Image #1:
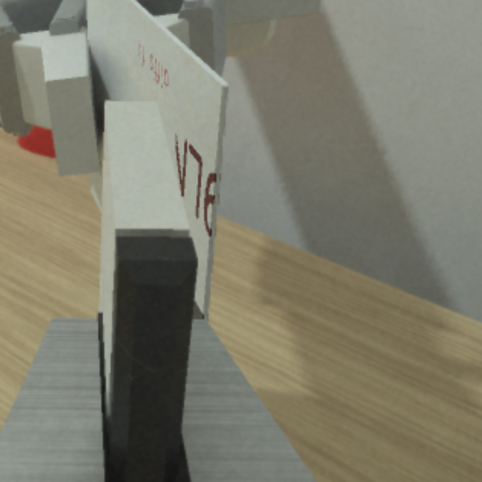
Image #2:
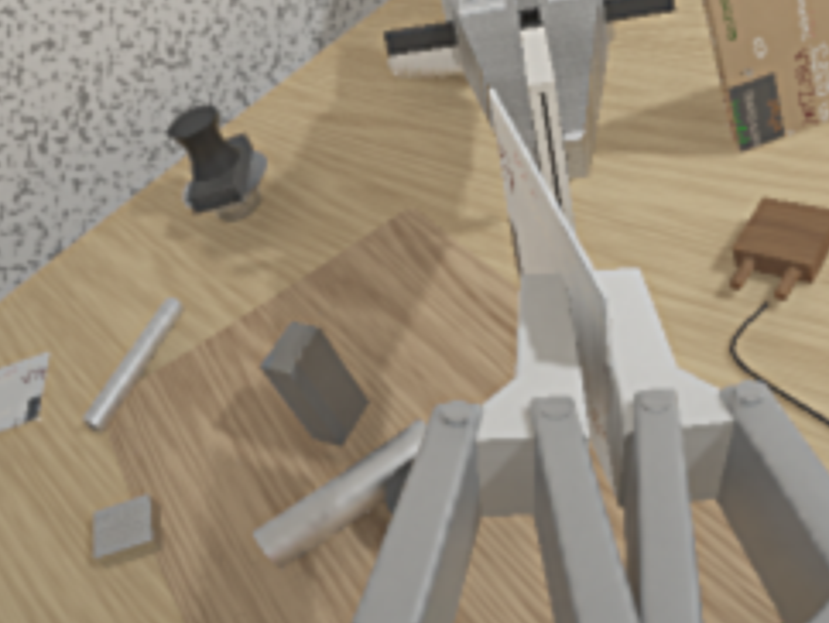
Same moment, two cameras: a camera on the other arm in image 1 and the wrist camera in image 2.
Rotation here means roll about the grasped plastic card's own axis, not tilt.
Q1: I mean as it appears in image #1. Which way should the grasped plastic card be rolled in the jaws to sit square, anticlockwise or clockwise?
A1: Anticlockwise
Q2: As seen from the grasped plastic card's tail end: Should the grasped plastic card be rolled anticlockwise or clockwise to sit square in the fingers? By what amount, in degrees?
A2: 6° clockwise
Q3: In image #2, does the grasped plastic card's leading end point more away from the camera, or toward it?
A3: Away
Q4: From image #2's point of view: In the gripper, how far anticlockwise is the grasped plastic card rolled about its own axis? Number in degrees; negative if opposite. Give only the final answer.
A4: 6
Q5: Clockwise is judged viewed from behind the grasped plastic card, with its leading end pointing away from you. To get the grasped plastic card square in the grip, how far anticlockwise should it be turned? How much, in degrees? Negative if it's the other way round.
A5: -6
